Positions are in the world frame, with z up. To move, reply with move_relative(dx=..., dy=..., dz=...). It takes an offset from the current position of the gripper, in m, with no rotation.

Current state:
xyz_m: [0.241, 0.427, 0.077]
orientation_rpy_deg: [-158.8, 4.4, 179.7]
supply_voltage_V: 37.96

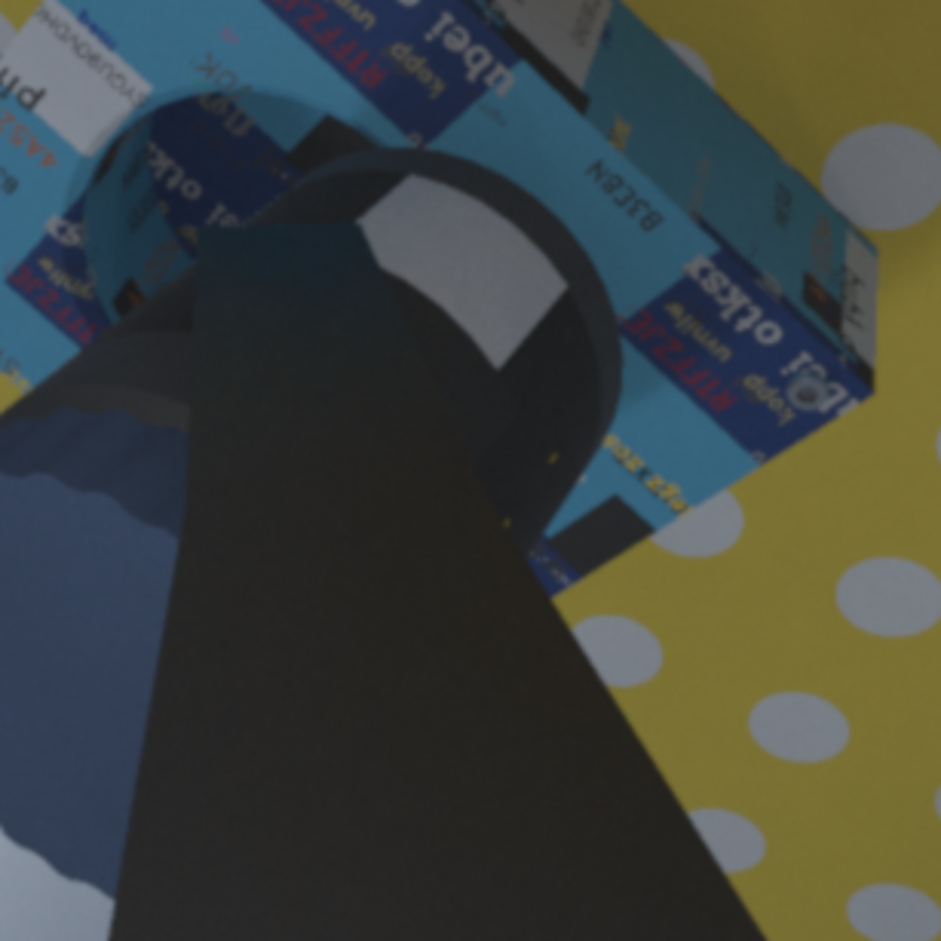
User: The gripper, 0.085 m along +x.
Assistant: move_relative(dx=0.085, dy=0.000, dz=0.000)
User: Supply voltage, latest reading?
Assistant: 37.96 V
